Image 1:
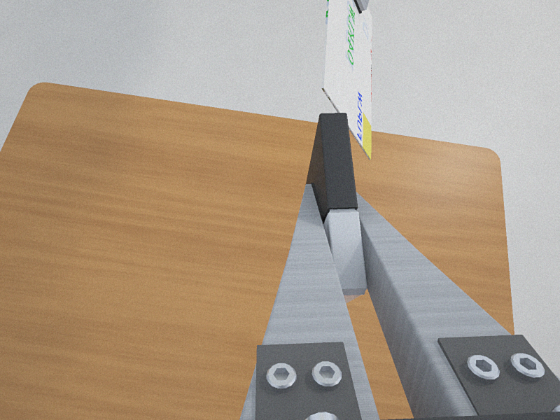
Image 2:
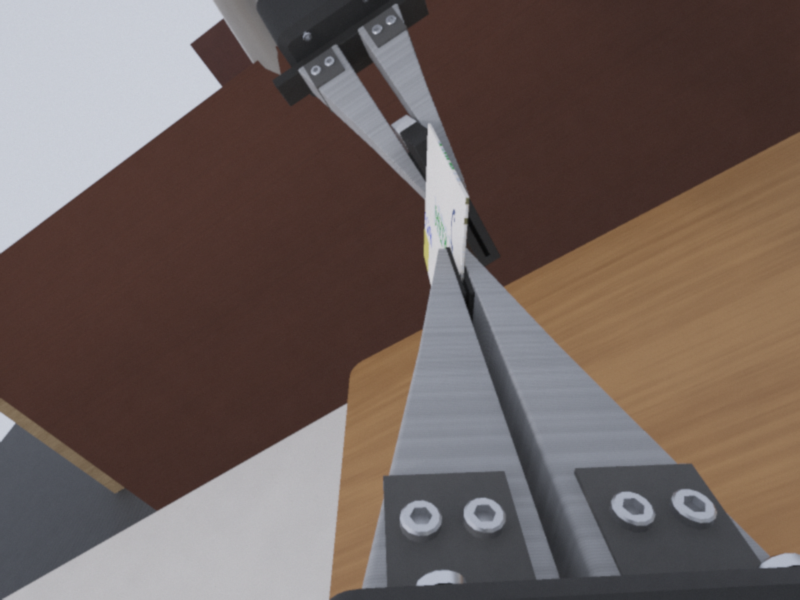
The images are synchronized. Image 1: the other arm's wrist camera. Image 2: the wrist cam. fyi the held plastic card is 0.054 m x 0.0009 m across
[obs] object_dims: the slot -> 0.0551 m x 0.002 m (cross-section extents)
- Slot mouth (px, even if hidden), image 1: (322, 155)
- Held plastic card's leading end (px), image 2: (426, 192)
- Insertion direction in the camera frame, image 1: [0.04, 0.94, -0.34]
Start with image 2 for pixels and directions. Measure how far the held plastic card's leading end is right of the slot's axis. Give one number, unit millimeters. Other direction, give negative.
-15.2
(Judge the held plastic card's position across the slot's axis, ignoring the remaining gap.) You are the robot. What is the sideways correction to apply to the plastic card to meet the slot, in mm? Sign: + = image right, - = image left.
+15.2 mm
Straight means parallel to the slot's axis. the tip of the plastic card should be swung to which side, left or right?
left
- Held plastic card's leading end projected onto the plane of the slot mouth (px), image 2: (424, 190)
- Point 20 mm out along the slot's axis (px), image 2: (473, 219)
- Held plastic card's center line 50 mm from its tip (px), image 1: (352, 32)
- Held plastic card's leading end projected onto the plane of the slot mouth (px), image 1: (350, 138)
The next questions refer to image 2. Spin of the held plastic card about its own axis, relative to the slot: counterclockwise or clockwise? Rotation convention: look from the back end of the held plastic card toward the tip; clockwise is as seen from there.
Clockwise
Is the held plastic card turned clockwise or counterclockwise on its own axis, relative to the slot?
Clockwise
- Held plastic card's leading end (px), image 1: (349, 129)
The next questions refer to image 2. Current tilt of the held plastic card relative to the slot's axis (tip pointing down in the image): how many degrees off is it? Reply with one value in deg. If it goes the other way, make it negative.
-4
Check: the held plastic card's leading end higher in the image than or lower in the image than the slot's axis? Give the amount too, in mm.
Higher, 6.8 mm
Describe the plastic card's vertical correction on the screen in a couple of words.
Move it down
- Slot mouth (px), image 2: (460, 205)
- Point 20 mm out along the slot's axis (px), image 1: (319, 115)
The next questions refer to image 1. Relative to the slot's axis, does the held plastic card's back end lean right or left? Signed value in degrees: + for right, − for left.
+7
